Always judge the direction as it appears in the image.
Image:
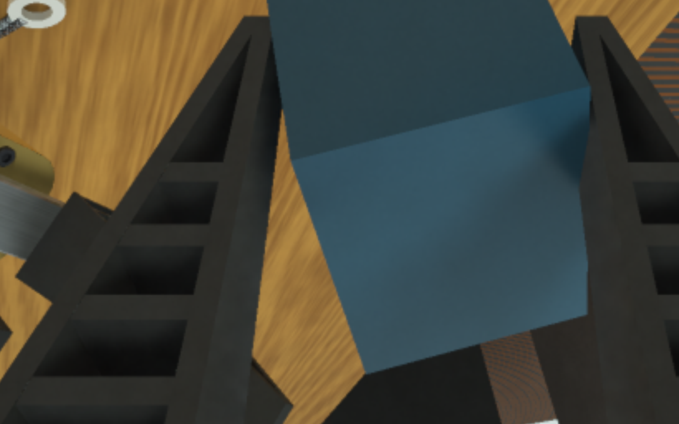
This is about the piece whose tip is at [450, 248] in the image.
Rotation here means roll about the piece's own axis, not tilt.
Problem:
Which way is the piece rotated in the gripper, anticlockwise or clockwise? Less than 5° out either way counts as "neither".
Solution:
anticlockwise
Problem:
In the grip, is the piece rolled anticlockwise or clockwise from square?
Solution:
anticlockwise
